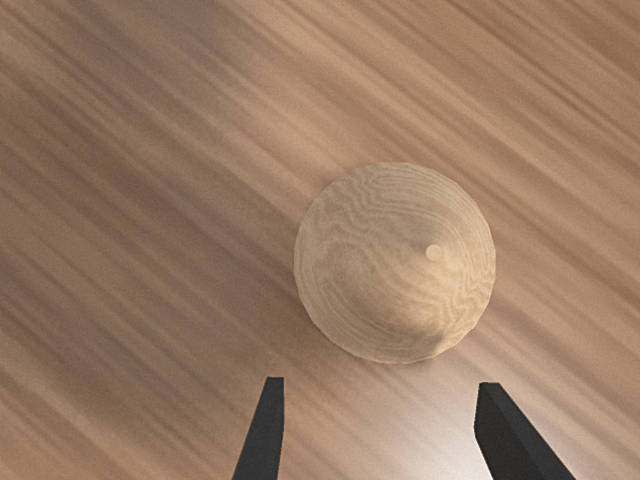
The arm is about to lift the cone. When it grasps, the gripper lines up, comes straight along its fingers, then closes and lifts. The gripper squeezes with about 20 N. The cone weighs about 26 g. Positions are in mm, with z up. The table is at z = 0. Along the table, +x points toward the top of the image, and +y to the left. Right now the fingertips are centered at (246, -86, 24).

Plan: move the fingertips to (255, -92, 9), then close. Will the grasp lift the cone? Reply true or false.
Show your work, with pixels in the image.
Open fingertips: (315, 351) and (481, 355)
Their height above the table: 9 mm
Way in: clear.
The fingers overlap it by 5 mm from their tips.
They meet a corner or a slope.
That's too steep for friction to hold.
Answer: false

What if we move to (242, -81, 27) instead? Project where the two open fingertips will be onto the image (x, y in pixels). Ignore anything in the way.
(260, 425) and (458, 430)

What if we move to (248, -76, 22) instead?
(244, 389) and (431, 394)

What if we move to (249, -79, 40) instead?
(245, 407) and (470, 413)

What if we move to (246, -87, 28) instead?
(287, 406) and (488, 411)
